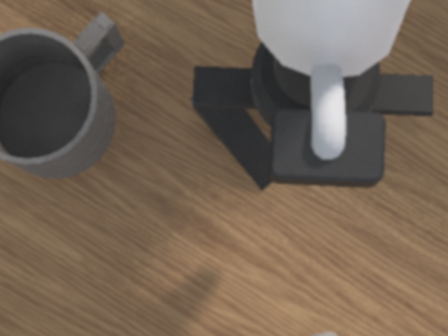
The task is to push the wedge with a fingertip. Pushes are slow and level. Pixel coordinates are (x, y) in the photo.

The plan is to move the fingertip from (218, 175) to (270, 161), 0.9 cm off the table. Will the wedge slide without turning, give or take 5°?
No.
